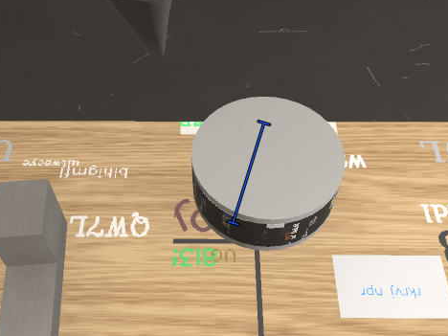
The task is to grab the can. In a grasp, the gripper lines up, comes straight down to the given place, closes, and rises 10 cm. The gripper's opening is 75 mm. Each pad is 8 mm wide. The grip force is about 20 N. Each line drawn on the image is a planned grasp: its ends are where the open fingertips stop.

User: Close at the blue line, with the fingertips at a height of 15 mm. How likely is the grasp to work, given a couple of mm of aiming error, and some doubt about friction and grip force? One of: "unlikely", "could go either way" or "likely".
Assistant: unlikely
